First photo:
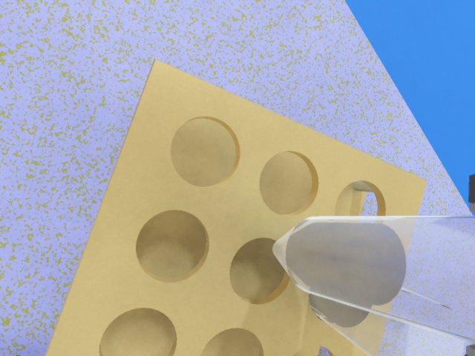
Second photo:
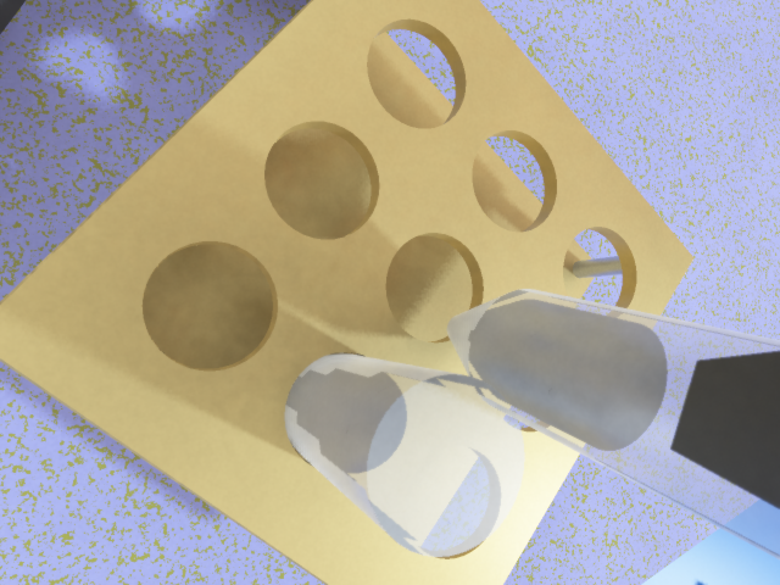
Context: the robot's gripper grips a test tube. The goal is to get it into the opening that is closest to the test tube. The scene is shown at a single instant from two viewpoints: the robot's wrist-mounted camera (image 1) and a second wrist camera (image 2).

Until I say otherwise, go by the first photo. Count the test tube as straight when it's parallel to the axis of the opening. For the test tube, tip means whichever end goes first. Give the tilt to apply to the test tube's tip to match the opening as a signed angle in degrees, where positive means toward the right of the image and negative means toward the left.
+9°
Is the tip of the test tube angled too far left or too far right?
Too far left
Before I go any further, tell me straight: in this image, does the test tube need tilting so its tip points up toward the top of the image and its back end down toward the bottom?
Yes
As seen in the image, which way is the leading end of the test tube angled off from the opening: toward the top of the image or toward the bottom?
bottom
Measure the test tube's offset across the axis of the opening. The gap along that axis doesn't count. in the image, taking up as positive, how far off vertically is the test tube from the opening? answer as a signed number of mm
+6.7 mm
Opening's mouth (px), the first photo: (261, 271)
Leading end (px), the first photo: (279, 248)
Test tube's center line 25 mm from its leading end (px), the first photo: (334, 257)
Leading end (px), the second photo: (458, 328)
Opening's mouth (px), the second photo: (436, 287)
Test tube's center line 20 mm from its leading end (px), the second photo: (527, 353)
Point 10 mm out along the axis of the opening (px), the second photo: (463, 284)
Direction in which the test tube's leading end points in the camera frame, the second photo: [-0.45, -0.14, 0.88]
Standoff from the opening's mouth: 0.0006 m
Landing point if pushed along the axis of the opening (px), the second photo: (456, 328)
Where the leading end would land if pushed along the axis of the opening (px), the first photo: (278, 248)
